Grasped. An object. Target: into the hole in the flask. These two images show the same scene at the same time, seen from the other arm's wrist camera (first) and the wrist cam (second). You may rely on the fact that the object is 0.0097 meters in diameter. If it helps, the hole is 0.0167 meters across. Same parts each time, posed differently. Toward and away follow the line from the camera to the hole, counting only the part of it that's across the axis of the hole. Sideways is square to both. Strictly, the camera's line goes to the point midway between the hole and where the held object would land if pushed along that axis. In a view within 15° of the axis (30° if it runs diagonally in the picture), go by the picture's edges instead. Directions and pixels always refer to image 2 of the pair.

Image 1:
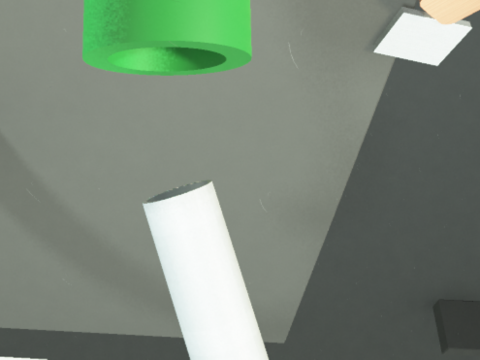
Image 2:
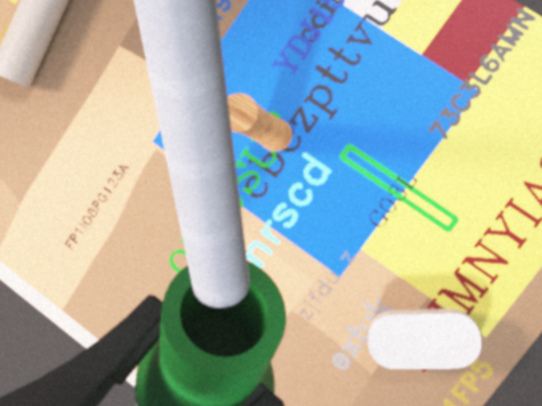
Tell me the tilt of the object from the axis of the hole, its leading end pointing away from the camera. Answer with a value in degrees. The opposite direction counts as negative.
-14
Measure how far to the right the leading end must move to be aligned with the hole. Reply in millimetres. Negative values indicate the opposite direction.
+2
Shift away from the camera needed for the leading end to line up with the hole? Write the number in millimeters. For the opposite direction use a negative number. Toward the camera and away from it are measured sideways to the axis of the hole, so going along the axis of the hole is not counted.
+1
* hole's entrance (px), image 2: (223, 313)

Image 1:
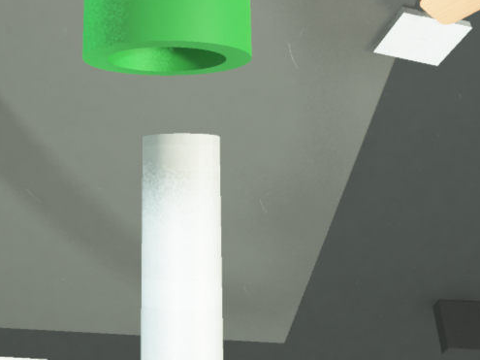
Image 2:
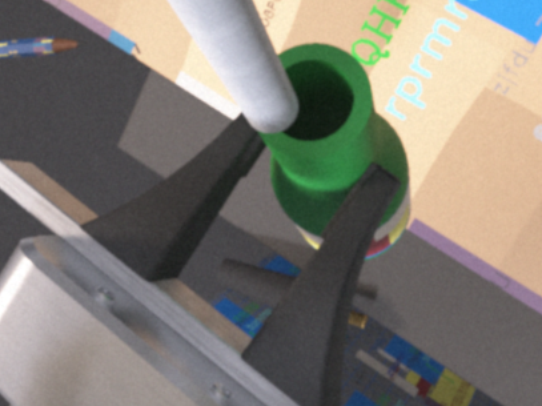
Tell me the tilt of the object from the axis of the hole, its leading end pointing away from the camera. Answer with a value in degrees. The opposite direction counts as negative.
0
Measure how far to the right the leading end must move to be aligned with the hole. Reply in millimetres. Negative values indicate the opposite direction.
+7
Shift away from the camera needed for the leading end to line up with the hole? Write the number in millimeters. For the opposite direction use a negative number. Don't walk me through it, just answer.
+2
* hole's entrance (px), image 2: (310, 100)
